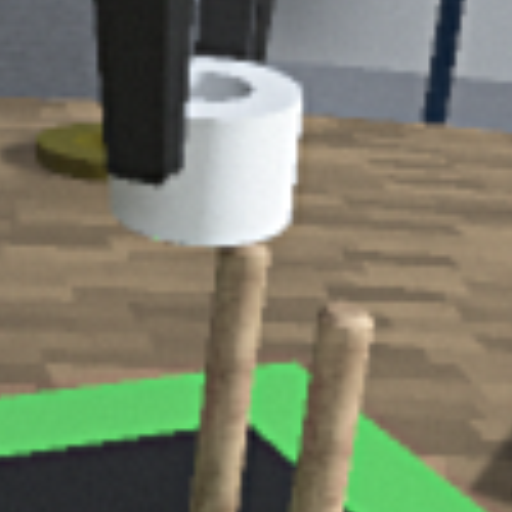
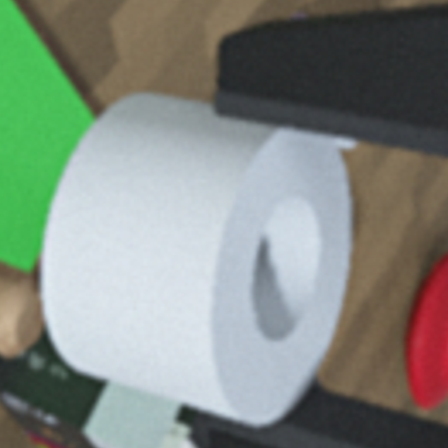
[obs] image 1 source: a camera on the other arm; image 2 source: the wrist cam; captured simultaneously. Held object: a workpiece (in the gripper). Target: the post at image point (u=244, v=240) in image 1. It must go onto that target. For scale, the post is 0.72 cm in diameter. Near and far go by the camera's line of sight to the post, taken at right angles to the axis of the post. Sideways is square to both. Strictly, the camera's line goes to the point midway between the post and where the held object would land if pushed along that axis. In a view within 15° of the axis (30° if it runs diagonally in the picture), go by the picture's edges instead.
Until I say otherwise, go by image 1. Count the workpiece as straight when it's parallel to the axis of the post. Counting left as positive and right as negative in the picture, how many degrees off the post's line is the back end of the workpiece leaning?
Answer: 2°

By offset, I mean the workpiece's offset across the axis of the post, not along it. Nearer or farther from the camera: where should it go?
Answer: farther

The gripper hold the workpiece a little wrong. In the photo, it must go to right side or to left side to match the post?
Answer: Right side

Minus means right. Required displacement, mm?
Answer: -6.7 mm

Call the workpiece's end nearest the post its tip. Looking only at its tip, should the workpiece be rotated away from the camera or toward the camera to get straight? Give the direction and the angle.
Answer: Toward the camera, 6°

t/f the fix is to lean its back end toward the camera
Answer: false

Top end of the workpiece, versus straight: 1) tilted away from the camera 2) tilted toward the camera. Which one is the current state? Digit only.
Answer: 2
